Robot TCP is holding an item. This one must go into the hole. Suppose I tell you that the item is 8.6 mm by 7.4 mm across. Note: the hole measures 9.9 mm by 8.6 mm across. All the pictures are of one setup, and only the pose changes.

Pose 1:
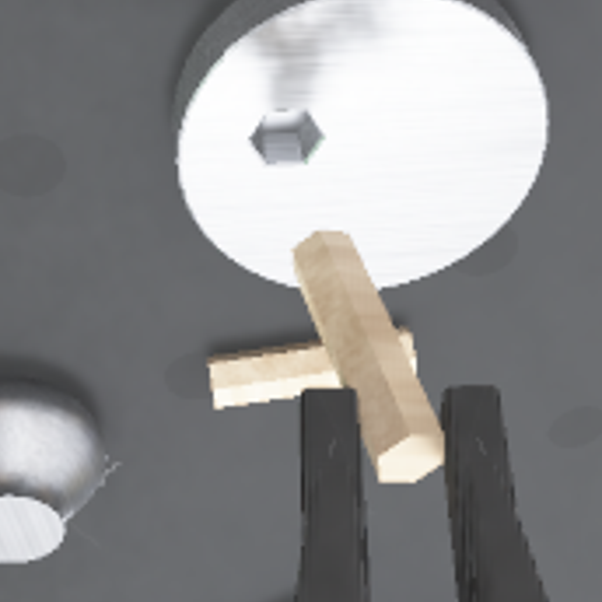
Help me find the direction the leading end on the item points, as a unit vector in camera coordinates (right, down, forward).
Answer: [-0.26, -0.66, 0.71]

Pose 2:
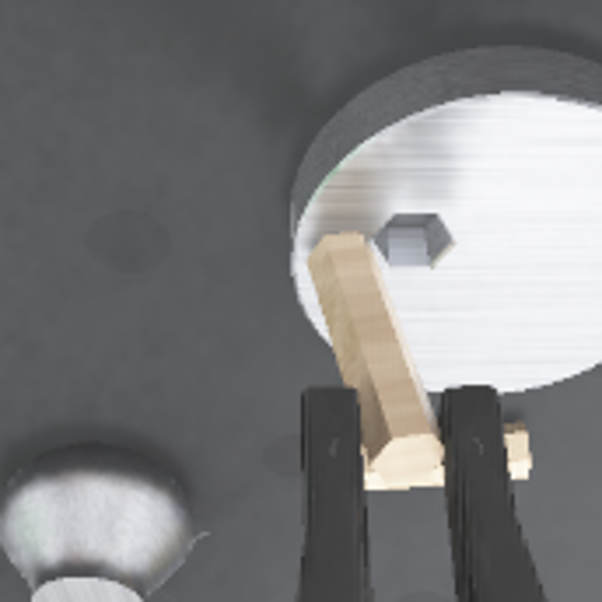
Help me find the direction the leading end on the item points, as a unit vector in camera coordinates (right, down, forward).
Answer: [-0.18, -0.64, 0.75]

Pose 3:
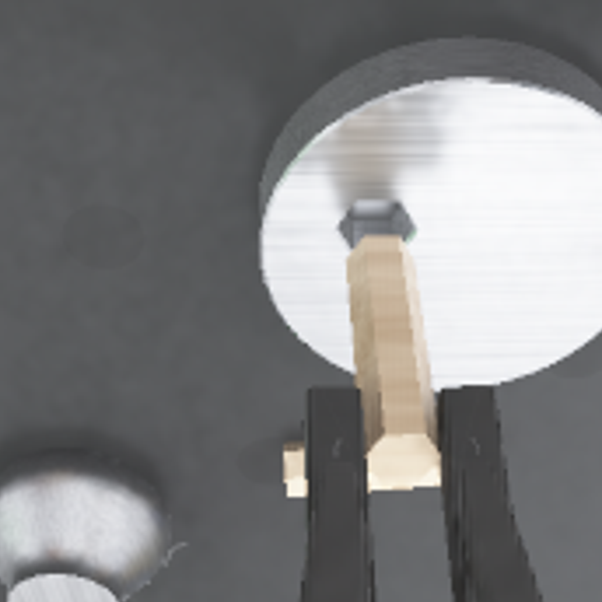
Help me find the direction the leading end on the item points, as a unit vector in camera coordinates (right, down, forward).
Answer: [0.00, -0.63, 0.78]

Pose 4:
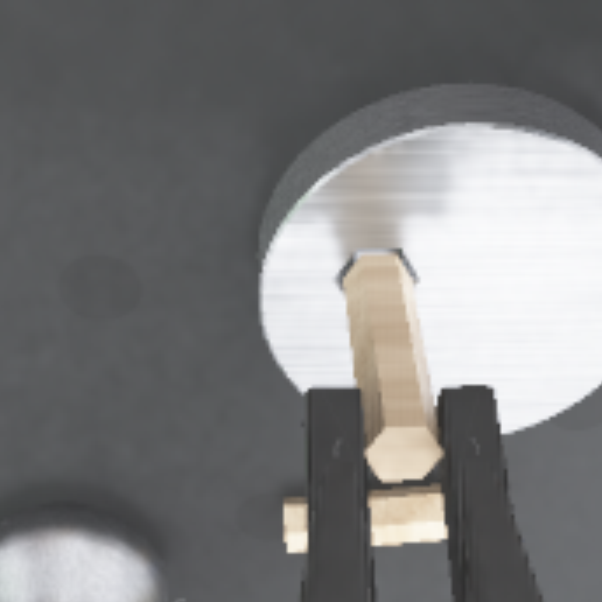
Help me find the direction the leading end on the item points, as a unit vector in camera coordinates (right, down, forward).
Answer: [-0.01, -0.54, 0.84]
